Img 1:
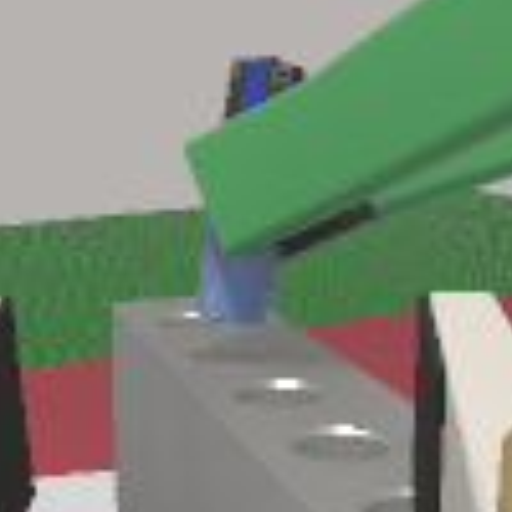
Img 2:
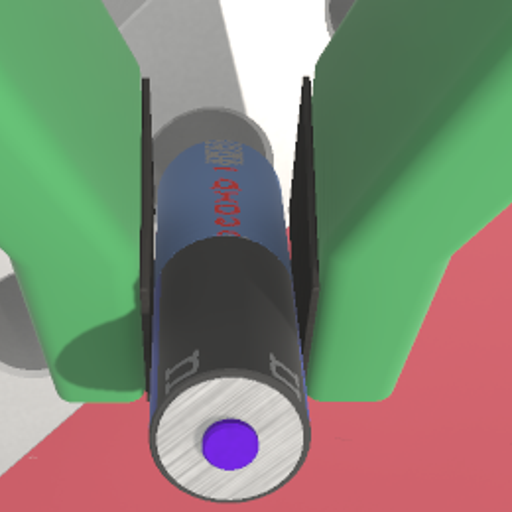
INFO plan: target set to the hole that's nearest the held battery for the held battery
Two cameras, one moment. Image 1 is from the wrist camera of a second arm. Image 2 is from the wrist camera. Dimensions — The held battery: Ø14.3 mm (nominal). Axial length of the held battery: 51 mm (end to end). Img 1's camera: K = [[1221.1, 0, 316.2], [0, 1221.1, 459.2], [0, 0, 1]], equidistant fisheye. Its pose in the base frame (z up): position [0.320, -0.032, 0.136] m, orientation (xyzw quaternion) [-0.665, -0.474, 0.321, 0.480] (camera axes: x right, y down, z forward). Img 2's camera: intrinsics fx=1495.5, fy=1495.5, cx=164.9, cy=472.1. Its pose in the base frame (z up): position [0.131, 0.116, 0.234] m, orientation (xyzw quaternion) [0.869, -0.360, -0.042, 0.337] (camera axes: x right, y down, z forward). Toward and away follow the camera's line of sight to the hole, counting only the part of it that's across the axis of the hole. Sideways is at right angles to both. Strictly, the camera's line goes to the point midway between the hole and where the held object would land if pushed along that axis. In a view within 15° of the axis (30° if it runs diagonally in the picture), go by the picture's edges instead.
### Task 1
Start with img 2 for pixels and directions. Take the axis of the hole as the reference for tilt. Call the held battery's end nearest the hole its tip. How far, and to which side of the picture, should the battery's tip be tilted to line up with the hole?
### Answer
8° to the left
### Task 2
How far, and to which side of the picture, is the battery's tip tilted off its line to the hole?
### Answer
8° to the right
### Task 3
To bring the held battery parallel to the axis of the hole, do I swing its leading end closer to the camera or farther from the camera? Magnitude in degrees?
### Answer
7 degrees closer
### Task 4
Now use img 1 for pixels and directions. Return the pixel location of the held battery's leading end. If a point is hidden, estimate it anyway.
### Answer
[231, 320]
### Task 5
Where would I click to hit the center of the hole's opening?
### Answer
[231, 353]
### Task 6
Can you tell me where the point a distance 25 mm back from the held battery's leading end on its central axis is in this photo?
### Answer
[249, 192]
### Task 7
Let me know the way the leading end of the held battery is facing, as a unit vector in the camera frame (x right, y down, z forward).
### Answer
[-0.15, 0.97, 0.19]
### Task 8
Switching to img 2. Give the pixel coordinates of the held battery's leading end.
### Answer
[219, 197]
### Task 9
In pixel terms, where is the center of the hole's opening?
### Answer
[206, 171]
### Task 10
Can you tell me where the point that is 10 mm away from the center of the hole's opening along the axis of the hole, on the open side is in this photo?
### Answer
[223, 212]
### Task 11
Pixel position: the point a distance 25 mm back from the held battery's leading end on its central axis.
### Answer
[223, 302]
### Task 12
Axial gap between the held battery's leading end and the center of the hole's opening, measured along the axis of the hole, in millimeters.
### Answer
6.5 mm
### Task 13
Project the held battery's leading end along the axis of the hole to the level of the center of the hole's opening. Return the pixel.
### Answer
[208, 171]
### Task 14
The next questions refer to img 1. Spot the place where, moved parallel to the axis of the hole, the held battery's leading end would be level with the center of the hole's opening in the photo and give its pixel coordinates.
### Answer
[230, 353]
